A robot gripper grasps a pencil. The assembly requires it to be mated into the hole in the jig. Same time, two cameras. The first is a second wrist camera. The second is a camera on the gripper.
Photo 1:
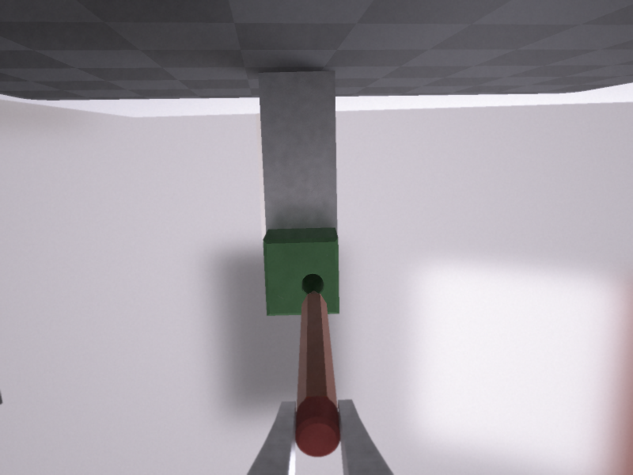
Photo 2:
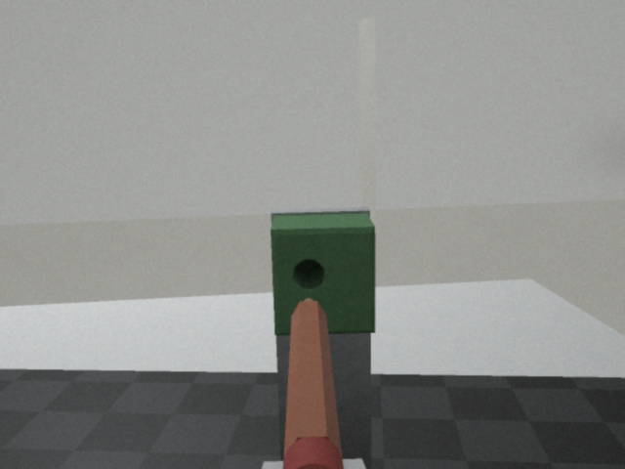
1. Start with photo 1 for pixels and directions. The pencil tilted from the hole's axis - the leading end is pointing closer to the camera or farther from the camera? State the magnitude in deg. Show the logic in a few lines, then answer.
If it were straight, the pencil would be seen about 19° from end-on
It's seen about 19° from end-on
Its tail end leans 19 - 19 = 0°
=> 0°
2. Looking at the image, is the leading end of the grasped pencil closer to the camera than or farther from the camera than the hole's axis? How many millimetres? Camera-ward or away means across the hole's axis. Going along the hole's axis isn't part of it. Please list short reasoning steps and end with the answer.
Photo 1: leading end at (313, 291), hole at (312, 284)
Photo 2: leading end at (308, 299), hole at (309, 274)
Let g be the gap along the axis, d the offset away from photo 1's camera, and s the offset to the right in photo 1
s ≈ 0.5 mm
In photo 1 it looks 3.2 mm out along the axis: 0.31 g + 0.95 d = 3.2
In photo 2 it looks 8.1 mm out along the axis: 0.27 g - 0.96 d - 0.01 s = 8.1
Solving: g = 19.4 mm, d = -3.0 mm
=> closer, 3.0 mm
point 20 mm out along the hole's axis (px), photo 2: (309, 290)
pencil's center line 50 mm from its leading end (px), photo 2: (310, 359)
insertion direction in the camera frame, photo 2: [-0.01, -0.20, 0.98]
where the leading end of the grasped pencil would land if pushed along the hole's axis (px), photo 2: (308, 282)
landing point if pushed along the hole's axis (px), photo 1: (313, 279)
